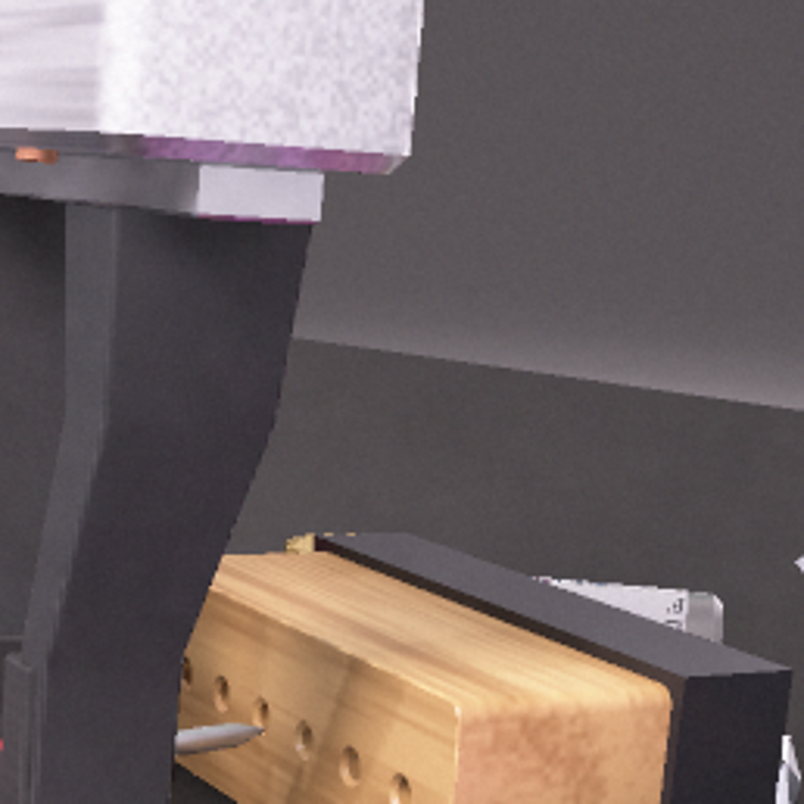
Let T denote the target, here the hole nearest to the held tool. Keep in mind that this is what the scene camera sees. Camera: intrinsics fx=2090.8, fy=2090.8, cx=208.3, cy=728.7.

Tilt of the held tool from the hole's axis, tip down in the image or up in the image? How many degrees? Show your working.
Tip at (266, 729)
10 mm back along its center line: (206, 739)
If it were straight, that would be at (204, 734)
The difference has a component of 4.7 px down in the image
At about 6.98 px/mm, that's 4.7 / 6.98 = 0.7 mm
Its back end leans asin(0.7 / 10) = 4° that way, so its tip points up in the image
=> up, 4 degrees

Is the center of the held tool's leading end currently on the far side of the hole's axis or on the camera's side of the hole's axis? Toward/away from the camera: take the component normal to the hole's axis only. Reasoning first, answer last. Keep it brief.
Tip at (266, 729), hole at (303, 740)
Gap along the axis ≈ 7.7 mm
Pushed straight in, it lands at (312, 726)
Its miss has a component of 9.9 px towards the camera
Scale that way ≈ 3.22 px/mm
Offset = 9.9 / 3.22 = 3.1 mm
=> camera's side
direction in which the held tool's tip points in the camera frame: [0.87, -0.13, 0.47]
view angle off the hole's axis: 62 degrees
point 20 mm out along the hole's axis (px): (181, 750)
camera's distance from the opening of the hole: 31.0 cm
